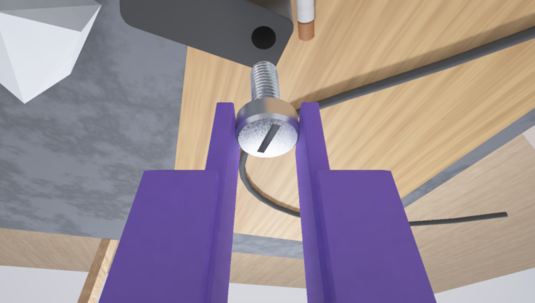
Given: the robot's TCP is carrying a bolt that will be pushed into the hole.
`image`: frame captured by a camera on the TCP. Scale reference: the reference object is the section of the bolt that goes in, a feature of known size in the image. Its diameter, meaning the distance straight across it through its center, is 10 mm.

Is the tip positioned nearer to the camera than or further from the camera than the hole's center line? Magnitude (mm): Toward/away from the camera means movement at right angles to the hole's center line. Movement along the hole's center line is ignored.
4 mm nearer
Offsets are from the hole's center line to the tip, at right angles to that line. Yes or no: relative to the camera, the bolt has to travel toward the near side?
No
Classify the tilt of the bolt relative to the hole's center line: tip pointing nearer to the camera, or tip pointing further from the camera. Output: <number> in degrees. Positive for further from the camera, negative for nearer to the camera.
0
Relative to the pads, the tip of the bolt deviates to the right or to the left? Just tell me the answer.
Left
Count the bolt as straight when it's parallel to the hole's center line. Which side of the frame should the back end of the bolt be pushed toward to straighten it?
Left
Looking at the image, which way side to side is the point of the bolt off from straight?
Left
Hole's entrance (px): [263, 38]
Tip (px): [263, 72]
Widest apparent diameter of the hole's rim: 25 px
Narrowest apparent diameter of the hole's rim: 23 px
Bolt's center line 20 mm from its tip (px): [266, 110]
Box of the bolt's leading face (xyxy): [250, 60, 277, 83]
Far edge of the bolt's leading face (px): [263, 83]
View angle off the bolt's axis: 35°
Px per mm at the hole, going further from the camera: 2.2
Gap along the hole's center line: 30 mm
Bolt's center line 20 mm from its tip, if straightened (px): [263, 110]
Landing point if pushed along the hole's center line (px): [264, 30]
